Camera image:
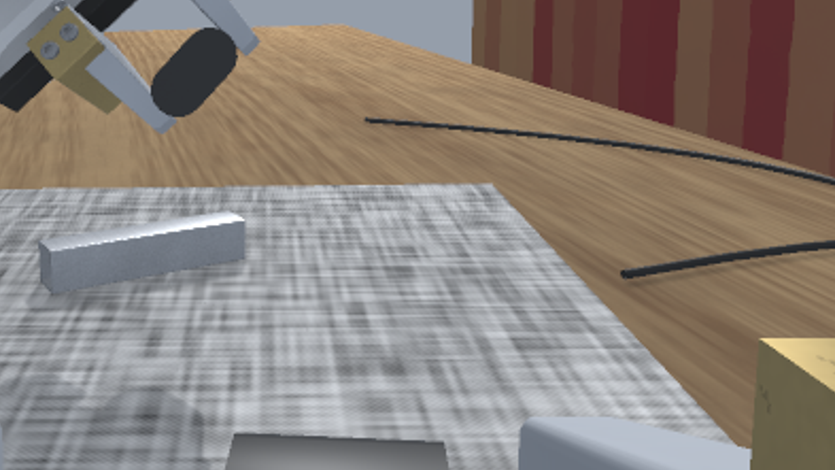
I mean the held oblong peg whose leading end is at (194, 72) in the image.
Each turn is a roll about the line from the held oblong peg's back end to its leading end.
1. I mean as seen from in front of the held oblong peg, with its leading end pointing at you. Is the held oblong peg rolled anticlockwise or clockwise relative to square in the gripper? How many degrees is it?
Anticlockwise, 4°
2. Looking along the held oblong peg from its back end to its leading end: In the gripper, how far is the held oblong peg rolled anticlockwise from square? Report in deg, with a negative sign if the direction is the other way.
-4
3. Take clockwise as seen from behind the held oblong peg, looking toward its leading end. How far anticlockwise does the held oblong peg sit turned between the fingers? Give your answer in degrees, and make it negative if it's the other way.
-4
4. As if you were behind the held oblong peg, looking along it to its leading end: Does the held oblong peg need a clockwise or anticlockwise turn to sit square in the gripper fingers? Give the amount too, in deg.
Anticlockwise, 4°
